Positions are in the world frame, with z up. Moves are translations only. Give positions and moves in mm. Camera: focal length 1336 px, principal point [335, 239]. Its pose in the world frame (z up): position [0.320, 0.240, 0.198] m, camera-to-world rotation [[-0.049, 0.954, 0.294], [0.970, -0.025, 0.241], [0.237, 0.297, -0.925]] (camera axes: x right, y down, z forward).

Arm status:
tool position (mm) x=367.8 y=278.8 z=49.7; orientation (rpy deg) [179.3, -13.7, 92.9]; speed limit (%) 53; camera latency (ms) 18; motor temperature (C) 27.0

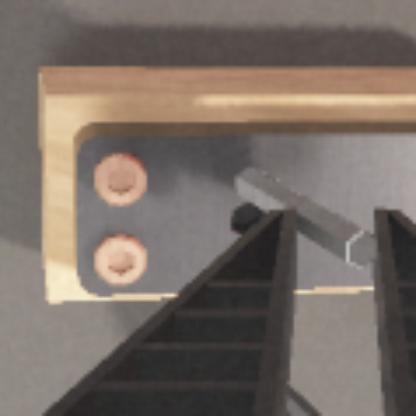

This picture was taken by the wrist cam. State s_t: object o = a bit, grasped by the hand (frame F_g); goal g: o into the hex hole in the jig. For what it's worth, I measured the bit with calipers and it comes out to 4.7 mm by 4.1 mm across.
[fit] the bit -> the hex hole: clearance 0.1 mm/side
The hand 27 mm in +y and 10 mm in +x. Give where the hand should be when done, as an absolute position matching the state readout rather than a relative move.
x=377.8 y=305.8 z=49.7

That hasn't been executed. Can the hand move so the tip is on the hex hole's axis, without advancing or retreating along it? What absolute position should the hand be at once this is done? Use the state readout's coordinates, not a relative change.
x=373.1 y=279.0 z=49.7
